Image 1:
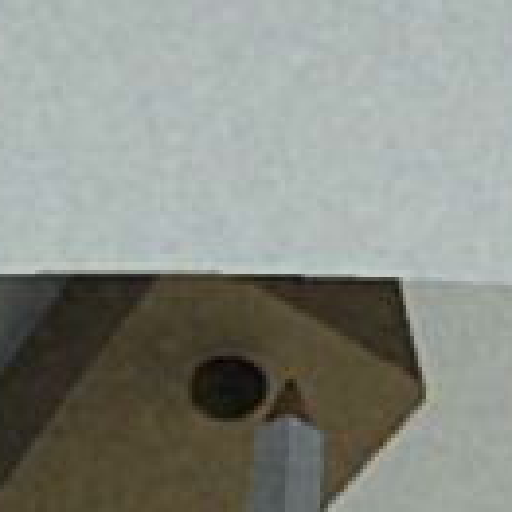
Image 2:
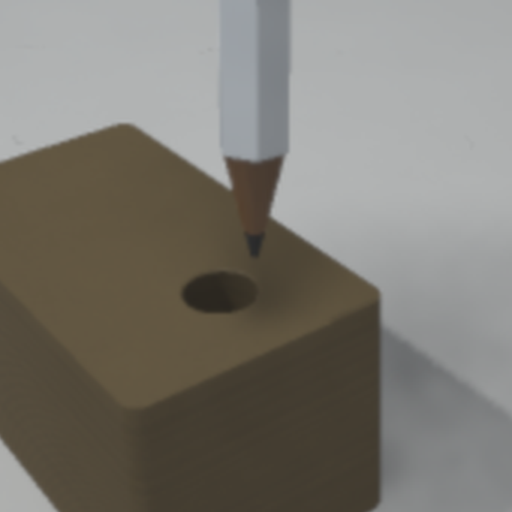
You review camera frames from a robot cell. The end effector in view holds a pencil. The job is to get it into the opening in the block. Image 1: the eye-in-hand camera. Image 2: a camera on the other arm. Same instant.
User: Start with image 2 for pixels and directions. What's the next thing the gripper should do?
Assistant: Tilt the pencil's rear end 2° left and 5° to the near side, pivoting on its leading end. Move the pencil 4 mm left and 9 mm to the far side. Then push it straight in.
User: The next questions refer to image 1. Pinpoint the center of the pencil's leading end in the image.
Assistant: (290, 381)
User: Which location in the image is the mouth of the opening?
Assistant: (227, 388)
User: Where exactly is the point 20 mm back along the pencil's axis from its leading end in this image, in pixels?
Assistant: (284, 480)
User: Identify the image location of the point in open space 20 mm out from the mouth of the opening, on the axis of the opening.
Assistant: (234, 482)
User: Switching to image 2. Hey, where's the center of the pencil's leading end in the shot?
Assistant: (254, 256)
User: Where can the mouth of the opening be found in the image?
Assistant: (220, 290)
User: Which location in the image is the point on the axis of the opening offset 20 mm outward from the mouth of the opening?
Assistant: (211, 149)
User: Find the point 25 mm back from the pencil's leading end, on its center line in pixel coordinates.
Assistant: (253, 49)
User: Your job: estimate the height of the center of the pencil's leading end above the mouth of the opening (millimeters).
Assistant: 11 mm
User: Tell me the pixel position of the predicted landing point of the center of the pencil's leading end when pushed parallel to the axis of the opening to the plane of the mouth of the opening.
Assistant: (258, 331)
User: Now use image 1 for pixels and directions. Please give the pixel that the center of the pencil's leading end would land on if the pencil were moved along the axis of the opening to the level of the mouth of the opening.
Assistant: (284, 335)
